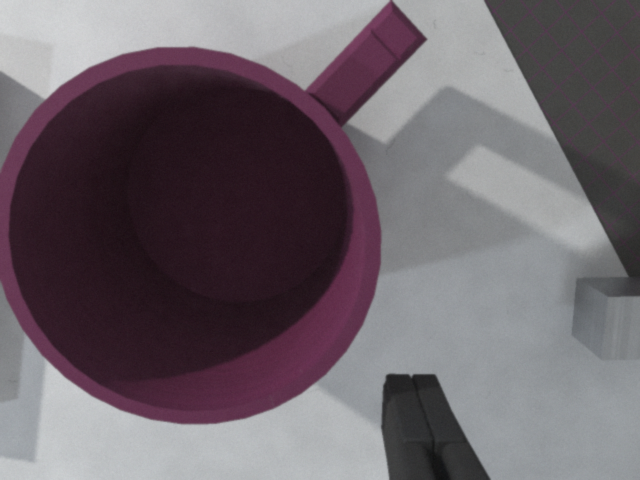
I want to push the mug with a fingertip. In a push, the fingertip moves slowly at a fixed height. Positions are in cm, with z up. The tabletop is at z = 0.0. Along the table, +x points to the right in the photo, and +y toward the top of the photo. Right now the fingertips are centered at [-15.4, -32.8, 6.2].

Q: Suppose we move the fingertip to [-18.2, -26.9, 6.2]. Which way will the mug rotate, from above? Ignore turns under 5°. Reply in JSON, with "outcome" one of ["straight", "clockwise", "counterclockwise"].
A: {"outcome": "counterclockwise"}
